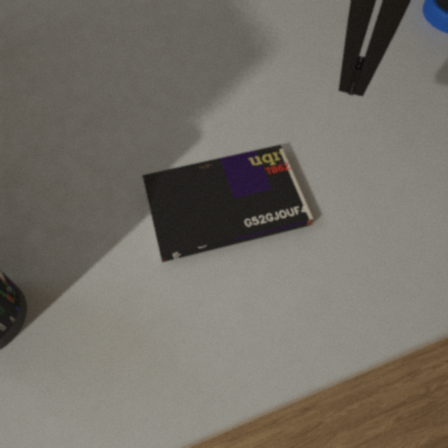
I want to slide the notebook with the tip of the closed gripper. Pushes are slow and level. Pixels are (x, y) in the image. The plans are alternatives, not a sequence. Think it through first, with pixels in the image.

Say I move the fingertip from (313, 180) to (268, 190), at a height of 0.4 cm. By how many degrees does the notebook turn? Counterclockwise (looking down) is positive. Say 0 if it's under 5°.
Center of mass: (225, 199)
The line of the push goes through the center of mass.
That leaves almost no lever to turn it.
Answer: 0

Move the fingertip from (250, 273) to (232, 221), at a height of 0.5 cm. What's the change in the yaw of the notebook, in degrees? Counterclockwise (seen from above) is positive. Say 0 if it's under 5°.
Center of mass: (225, 199)
Looking along the push, its line passes 0.1 cm right of the center of mass.
That leaves almost no lever to turn it.
Answer: 0
